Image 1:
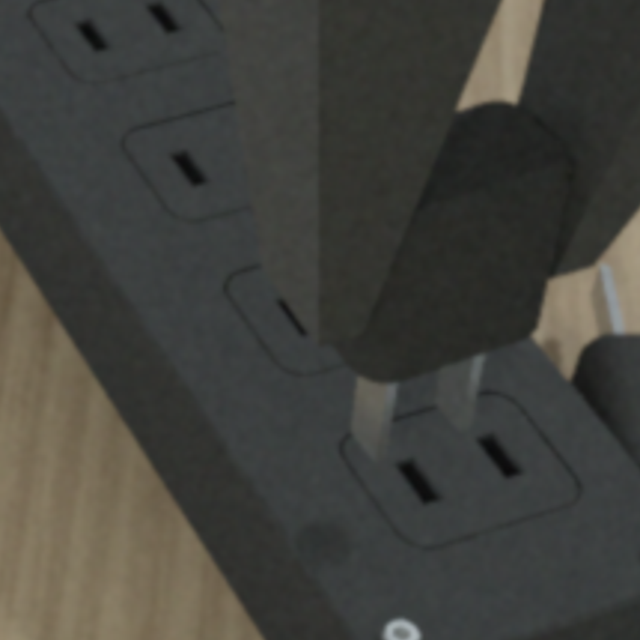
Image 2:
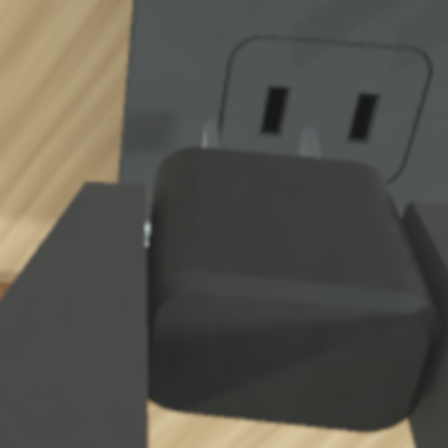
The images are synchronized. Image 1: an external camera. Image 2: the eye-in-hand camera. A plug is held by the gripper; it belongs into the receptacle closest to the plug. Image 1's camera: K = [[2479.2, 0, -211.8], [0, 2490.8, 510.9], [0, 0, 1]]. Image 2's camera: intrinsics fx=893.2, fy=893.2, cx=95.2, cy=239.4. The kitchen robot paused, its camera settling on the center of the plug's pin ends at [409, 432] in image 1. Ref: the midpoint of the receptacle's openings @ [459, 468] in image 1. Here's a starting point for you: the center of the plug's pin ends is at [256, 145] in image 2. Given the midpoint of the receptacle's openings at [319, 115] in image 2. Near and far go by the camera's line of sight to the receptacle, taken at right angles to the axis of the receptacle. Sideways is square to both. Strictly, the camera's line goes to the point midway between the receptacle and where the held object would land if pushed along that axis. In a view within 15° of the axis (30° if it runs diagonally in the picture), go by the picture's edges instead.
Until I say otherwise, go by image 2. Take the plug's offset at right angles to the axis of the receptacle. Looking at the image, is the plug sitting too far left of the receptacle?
Yes
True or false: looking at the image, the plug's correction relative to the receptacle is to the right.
True
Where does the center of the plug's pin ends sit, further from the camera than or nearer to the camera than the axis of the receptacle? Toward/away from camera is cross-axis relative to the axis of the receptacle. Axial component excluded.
nearer
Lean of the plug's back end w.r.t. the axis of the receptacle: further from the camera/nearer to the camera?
nearer
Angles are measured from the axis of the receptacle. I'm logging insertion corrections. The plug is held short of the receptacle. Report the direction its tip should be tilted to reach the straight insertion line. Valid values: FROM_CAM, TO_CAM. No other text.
TO_CAM
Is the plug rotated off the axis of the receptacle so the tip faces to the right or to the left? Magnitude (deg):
1 deg right
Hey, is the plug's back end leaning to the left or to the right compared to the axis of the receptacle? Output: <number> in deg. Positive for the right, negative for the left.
-1
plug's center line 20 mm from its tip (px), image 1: [428, 319]
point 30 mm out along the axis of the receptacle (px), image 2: [355, 236]
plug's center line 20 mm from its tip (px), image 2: [265, 219]
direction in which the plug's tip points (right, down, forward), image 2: [0.10, -0.51, 0.85]
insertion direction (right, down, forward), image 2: [0.06, -0.58, 0.81]
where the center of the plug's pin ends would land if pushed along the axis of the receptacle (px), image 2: [250, 107]
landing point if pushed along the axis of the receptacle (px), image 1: [394, 486]
